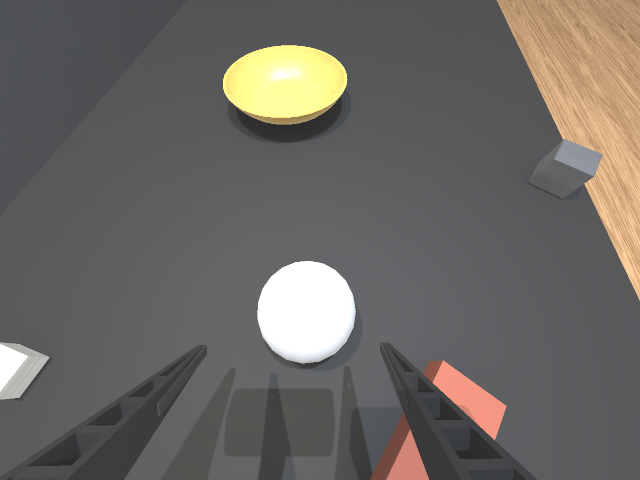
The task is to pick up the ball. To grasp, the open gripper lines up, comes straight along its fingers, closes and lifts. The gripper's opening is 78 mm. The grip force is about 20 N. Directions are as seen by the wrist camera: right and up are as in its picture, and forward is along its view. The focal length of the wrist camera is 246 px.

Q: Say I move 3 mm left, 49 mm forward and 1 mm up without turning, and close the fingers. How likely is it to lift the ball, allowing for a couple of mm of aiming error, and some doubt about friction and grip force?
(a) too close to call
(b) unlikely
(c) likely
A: a
